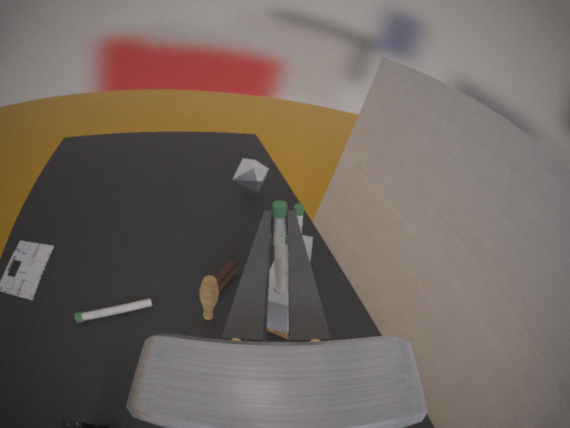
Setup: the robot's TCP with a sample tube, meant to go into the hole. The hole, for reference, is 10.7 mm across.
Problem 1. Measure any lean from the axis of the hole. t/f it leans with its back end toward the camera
false
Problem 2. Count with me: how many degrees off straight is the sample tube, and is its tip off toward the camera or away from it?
2 degrees, toward the camera.
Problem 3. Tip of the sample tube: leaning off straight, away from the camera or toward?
Toward
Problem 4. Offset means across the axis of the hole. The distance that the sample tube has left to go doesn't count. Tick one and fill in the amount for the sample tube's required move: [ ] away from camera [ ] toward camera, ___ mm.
Away from camera, 6 mm
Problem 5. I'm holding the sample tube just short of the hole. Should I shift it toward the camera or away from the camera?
I should shift it away from the camera.
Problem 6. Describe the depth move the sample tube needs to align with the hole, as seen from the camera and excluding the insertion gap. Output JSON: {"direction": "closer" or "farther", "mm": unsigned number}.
{"direction": "farther", "mm": 6}
